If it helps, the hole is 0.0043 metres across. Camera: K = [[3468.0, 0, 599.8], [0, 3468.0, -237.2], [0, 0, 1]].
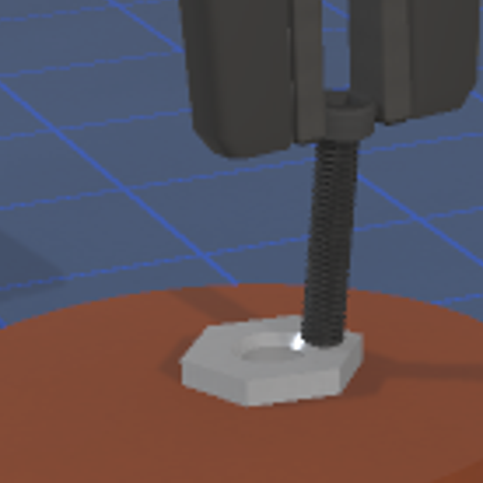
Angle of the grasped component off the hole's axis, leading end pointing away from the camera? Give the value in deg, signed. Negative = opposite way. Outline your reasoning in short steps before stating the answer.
Leading end at (322, 339)
10 mm back along its center line: (333, 200)
If it were straight, that would be at (318, 197)
The difference has a component of 2.9 px closer to the camera
At about 4.76 px/mm, that's 2.9 / 4.76 = 0.6 mm
Its top leans asin(0.6 / 10) = 3° that way, so its leading end points farther from the camera
Final answer: 3
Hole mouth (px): (272, 347)
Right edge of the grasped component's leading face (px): (344, 340)
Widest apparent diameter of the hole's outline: 63 px
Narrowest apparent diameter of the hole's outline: 23 px
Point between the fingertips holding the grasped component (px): (339, 128)
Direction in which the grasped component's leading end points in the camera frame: [-0.09, 0.97, 0.24]
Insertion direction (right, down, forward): [0.01, 0.98, 0.20]
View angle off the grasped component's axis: 66°
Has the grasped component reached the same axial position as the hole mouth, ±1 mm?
Yes
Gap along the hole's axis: 0.3 mm
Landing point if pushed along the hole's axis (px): (322, 343)
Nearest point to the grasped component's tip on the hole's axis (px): (272, 343)
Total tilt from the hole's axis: 6°
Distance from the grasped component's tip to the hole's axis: 3.4 mm
